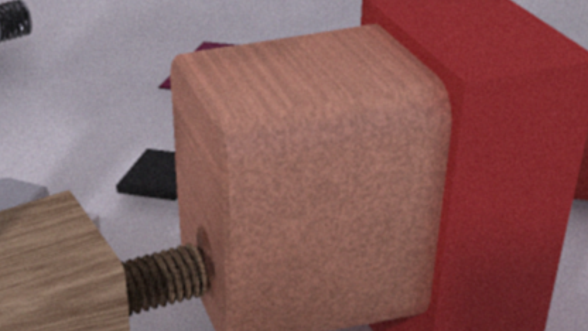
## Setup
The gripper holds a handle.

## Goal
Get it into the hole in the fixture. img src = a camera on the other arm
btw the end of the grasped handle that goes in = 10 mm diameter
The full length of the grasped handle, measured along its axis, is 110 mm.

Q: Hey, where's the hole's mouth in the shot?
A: (206, 261)
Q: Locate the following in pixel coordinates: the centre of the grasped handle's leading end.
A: (197, 269)
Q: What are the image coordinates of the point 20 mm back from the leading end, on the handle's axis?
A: (91, 298)
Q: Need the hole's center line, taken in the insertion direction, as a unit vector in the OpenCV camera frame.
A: [0.98, -0.19, 0.12]
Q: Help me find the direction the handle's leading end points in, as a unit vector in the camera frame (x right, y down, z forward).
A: [0.93, -0.27, 0.25]
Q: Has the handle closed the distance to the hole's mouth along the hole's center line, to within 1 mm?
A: yes
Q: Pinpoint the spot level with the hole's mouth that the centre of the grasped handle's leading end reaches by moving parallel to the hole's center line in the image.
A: (201, 268)
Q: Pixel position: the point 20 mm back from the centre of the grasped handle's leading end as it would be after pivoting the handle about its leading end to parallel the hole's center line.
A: (86, 289)
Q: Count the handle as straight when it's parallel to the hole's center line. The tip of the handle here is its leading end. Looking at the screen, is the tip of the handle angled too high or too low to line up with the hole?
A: Too high
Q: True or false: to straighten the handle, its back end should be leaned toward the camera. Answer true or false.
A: false
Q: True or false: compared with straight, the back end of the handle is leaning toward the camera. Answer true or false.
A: true
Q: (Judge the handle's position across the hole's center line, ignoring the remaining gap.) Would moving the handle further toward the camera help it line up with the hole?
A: Yes
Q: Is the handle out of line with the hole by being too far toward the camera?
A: No
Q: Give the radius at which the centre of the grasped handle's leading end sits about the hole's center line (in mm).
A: 5.0
